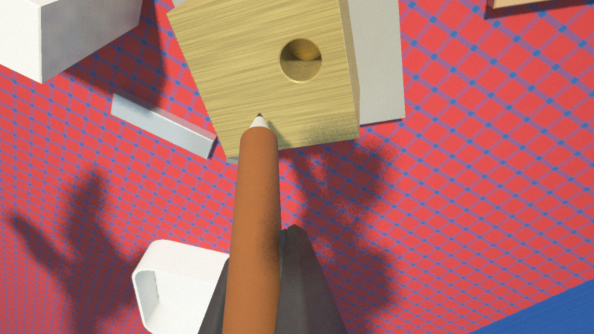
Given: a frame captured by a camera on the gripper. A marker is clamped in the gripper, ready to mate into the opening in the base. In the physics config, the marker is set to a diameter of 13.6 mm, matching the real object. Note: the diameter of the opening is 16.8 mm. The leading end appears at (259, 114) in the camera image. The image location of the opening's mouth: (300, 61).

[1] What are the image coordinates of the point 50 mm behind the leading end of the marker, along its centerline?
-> (257, 199)
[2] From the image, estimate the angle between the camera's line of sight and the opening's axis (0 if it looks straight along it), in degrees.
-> 21 degrees
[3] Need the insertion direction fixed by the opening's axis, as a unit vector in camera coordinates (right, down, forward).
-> [0.20, -0.64, 0.74]
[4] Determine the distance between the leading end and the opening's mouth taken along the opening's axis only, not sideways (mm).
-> 15 mm
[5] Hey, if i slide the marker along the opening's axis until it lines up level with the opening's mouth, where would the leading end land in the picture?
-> (267, 97)
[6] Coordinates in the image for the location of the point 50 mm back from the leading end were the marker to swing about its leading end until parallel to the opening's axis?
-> (223, 193)
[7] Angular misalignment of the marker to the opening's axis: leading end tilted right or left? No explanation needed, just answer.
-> Left
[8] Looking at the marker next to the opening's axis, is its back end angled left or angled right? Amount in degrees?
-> Right, 11 degrees
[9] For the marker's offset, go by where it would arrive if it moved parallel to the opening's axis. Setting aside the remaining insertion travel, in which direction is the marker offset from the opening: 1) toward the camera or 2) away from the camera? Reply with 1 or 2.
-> 2
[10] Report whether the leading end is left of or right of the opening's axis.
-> Left
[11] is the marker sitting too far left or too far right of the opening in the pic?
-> too far left
